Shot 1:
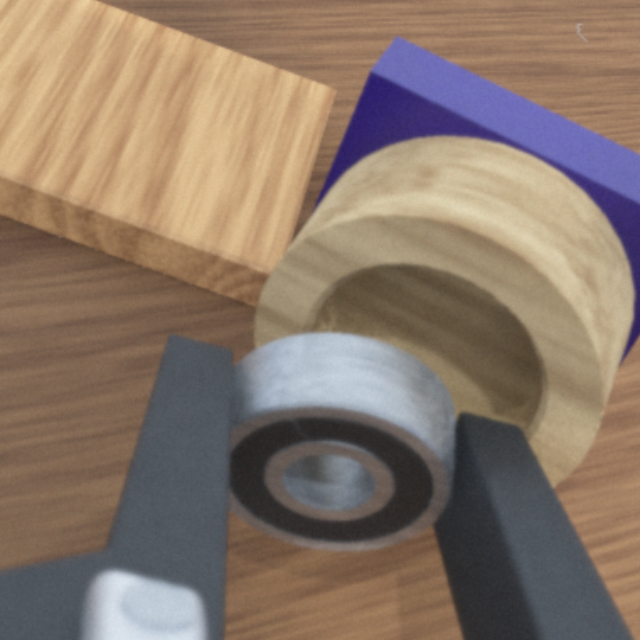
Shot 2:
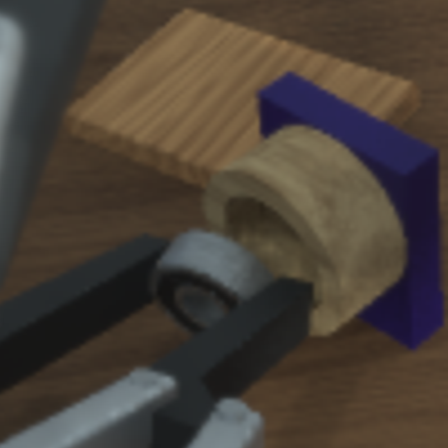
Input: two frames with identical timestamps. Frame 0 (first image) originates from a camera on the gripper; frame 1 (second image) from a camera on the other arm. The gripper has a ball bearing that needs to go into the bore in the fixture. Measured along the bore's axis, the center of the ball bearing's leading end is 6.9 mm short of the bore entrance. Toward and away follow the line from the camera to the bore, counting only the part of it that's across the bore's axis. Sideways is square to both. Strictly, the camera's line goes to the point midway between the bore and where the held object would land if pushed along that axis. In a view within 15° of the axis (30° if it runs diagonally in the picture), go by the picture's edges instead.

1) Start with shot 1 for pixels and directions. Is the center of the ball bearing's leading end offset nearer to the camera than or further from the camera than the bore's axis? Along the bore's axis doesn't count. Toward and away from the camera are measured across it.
further
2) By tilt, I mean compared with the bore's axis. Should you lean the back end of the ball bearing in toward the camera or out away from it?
toward
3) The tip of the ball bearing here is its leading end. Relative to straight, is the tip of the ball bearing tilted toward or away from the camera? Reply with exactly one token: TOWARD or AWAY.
TOWARD
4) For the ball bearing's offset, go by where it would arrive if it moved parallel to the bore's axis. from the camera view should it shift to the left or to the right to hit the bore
to the right
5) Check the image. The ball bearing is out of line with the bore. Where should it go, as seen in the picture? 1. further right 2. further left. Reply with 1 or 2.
1
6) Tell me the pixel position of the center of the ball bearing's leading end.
(336, 413)
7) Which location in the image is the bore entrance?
(421, 372)
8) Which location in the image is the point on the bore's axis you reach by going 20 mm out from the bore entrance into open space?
(355, 502)
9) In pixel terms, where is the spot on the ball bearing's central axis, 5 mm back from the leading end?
(332, 453)
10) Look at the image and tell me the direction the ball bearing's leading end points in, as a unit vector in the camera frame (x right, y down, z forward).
[0.13, -0.73, 0.67]
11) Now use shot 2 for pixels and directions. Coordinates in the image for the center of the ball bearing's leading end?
(225, 275)
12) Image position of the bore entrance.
(271, 254)
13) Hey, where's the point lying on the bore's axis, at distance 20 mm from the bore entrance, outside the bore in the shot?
(190, 314)
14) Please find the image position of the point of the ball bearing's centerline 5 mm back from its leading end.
(212, 295)
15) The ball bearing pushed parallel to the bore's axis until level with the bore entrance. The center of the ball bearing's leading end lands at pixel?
(252, 256)
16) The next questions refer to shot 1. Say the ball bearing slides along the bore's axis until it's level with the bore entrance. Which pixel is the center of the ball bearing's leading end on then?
(359, 372)
